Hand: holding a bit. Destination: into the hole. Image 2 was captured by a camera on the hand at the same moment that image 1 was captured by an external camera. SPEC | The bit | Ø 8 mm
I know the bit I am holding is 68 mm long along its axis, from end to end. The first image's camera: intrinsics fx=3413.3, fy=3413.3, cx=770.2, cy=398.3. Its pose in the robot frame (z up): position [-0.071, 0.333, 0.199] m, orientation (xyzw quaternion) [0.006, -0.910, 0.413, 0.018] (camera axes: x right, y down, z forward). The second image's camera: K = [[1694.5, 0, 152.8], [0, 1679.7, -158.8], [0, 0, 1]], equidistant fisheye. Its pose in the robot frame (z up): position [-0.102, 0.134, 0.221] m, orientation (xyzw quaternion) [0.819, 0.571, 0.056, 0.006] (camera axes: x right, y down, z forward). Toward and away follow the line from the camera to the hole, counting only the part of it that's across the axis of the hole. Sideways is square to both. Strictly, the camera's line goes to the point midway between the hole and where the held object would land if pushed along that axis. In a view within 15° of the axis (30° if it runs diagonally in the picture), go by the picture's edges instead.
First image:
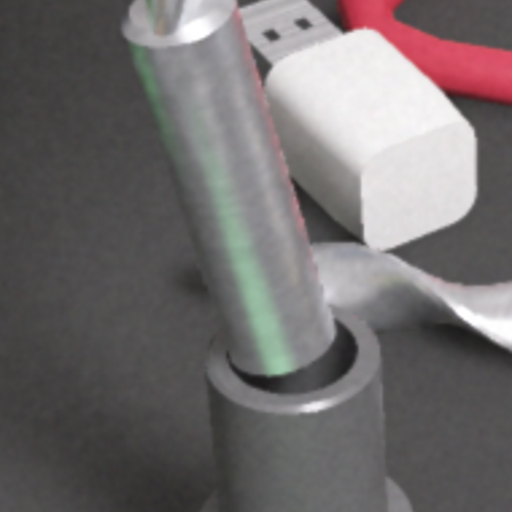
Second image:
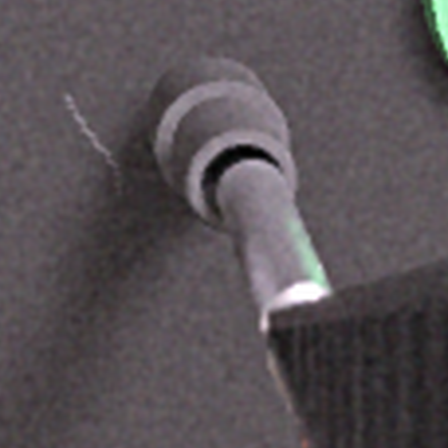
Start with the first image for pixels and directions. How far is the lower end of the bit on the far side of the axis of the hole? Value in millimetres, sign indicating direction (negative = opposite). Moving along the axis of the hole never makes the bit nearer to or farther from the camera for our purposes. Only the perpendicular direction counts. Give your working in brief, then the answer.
The first image: leading end at (284, 348), hole at (292, 351)
The second image: leading end at (249, 187), hole at (242, 184)
Let g be the gap along the axis, d the offset away from the first image's camera, and s the offset to the right in the first image
s ≈ -0.5 mm
In the first image it looks 0.3 mm out along the axis: 0.76 g + 0.65 d = 0.3
In the second image it looks 0.5 mm across the axis (right is positive): -1.0 d - 0.04 s = 0.5
Solving: g = 0.8 mm, d = -0.5 mm
Answer: -0.5
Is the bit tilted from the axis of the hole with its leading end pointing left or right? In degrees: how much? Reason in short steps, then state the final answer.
Leading end at (284, 348)
20 mm back along its center line: (214, 128)
If it were straight, that would be at (269, 130)
The difference has a component of 53.9 px left
At about 14.45 px/mm, that's 53.9 / 14.45 = 3.7 mm
Its tail end leans asin(3.7 / 20) = 11° that way, so its leading end points right
Answer: 11° right
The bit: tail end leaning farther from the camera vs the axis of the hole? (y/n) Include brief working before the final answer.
If it were straight, the bit would be seen about 50° from end-on
It's seen about 54° from end-on
Its tail end leans 54 - 50 = 4° farther from the camera, so its leading end points closer to the camera
Answer: yes
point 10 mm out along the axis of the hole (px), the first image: (285, 246)
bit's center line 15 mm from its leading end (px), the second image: (273, 249)
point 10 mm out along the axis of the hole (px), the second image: (254, 208)
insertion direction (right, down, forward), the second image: [-0.09, -0.07, 0.99]
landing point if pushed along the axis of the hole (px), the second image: (248, 185)
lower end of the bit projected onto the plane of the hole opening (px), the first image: (285, 356)
